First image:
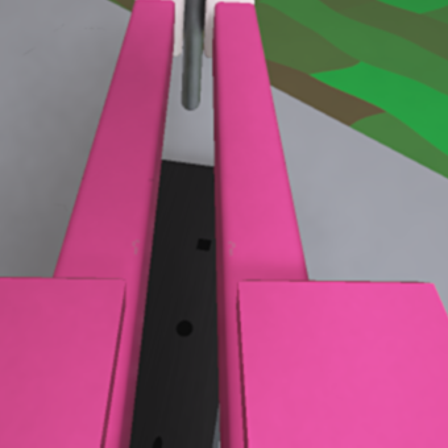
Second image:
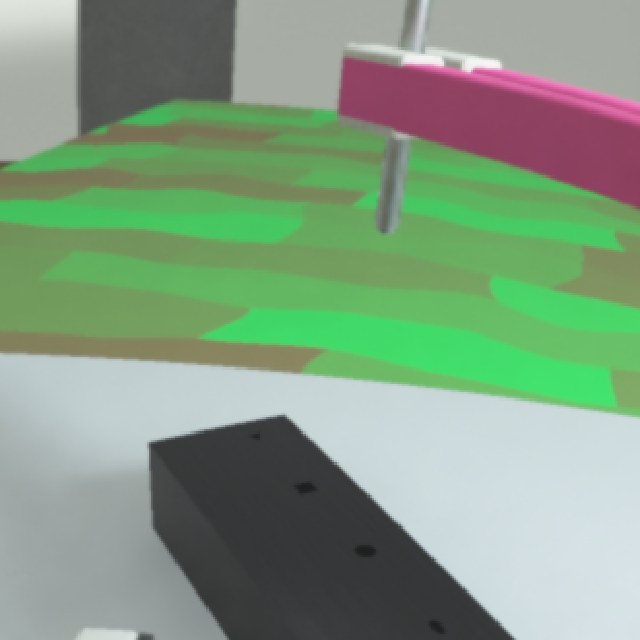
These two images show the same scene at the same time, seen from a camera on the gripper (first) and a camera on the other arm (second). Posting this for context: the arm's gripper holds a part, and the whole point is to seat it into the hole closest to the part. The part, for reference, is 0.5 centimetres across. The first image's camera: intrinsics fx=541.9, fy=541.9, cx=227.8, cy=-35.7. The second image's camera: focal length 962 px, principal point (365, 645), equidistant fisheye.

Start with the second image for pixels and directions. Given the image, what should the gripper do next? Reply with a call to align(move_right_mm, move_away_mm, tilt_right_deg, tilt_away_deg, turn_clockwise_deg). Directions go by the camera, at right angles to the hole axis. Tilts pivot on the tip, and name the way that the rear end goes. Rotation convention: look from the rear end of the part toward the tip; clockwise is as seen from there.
align(2.5, -3.3, -3, 1, 0)
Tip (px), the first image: (190, 108)
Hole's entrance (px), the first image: (184, 328)
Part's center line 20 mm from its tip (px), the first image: (193, 43)
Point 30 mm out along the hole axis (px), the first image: (185, 255)
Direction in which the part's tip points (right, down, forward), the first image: [-0.06, 0.92, 0.38]
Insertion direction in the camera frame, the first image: [-0.04, 0.94, 0.35]
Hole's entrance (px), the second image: (365, 551)
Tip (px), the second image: (384, 233)
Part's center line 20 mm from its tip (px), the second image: (398, 140)
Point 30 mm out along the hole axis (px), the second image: (376, 441)
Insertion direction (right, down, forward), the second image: [-0.08, 0.76, 0.65]
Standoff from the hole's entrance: 77 mm
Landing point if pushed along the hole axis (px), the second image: (355, 542)
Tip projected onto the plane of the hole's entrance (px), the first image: (186, 315)
